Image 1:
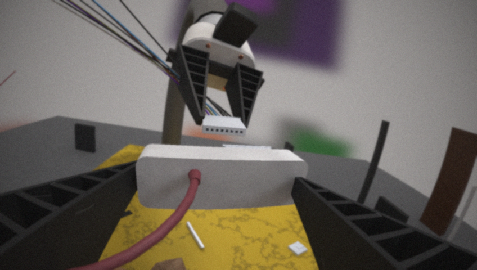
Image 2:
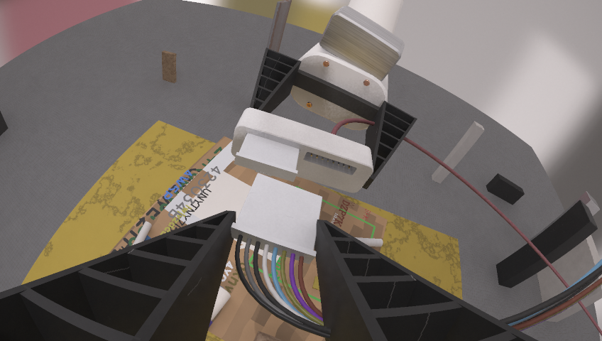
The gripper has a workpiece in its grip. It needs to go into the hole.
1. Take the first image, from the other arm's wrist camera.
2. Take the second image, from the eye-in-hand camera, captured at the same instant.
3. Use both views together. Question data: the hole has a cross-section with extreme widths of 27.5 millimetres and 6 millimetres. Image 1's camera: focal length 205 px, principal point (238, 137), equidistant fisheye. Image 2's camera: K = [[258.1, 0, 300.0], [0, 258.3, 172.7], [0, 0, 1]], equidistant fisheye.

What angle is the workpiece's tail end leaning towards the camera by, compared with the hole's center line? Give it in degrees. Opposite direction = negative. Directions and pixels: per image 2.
+4.5

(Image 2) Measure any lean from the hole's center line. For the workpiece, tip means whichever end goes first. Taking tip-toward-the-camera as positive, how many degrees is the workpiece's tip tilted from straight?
-4.5 degrees

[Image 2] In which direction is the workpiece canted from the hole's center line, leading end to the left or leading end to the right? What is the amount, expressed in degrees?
Right, 3.8 degrees

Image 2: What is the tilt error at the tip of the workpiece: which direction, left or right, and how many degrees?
Right, 3.8°

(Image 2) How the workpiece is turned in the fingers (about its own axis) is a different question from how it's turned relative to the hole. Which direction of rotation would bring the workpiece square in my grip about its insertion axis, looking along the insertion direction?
Counterclockwise

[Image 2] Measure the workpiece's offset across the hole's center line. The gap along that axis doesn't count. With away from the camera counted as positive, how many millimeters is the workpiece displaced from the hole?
-12.6 mm

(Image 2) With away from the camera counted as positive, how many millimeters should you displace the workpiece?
12.6 mm

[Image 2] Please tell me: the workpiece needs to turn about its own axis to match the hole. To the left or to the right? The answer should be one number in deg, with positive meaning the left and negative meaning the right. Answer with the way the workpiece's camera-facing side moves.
+0.2
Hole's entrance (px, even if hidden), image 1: (192, 159)
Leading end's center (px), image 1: (224, 130)
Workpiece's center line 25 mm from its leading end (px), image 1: (221, 120)
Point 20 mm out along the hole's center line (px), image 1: (191, 146)
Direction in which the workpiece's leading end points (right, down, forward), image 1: [0.16, 0.31, -0.94]
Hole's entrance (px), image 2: (330, 163)
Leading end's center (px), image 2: (288, 189)
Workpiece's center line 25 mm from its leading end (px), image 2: (273, 241)
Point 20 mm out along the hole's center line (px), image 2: (329, 194)
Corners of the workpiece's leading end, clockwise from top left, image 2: (257, 172), (323, 196), (317, 204), (255, 181)
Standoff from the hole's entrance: 30.4 mm
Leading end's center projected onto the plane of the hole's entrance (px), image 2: (297, 140)
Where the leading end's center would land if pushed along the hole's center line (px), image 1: (236, 146)

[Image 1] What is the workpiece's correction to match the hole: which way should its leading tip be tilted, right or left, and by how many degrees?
Right, 5.8 degrees

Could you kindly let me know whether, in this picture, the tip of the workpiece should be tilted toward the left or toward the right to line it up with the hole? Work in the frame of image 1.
The tip should be tilted toward the right.

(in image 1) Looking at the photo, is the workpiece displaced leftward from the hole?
No

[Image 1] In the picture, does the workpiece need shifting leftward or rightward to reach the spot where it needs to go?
It needs shifting leftward.
